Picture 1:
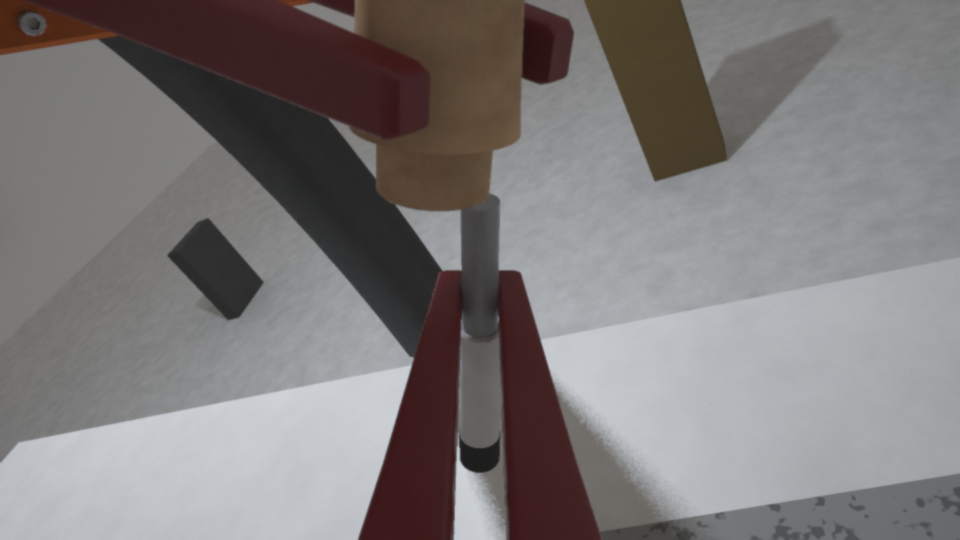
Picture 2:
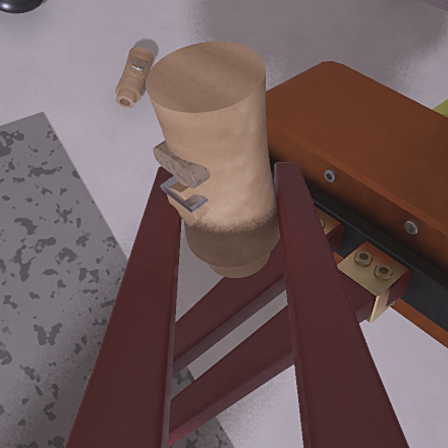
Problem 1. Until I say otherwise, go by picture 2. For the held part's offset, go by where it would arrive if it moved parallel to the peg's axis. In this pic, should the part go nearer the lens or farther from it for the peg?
Nearer

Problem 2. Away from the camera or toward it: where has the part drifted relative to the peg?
Away from it

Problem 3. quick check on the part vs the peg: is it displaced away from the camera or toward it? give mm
away from the camera, 16.0 mm

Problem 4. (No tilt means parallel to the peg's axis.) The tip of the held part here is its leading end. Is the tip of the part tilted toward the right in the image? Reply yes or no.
yes

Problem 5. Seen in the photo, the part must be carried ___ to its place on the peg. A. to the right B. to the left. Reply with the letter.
B

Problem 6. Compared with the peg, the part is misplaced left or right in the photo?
Right
